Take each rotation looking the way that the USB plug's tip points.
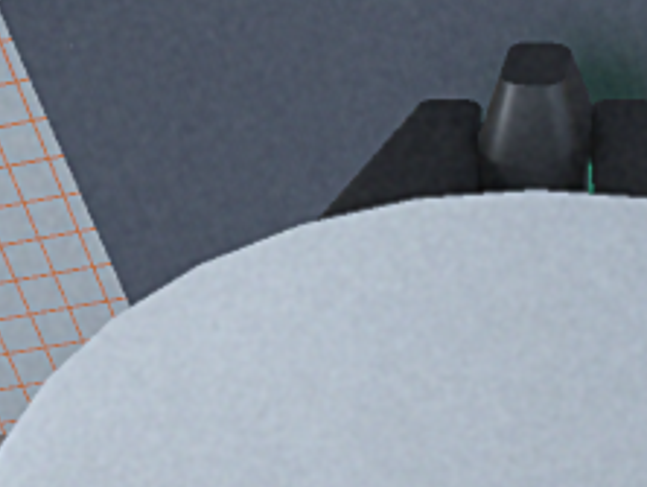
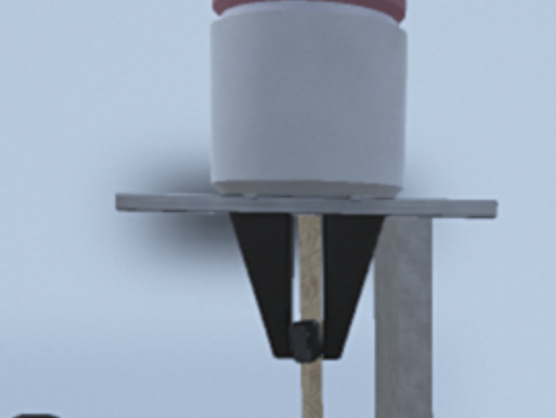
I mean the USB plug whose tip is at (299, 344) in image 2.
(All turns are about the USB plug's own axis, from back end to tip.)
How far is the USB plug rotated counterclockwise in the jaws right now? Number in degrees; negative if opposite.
-8

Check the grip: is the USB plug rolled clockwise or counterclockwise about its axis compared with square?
Clockwise
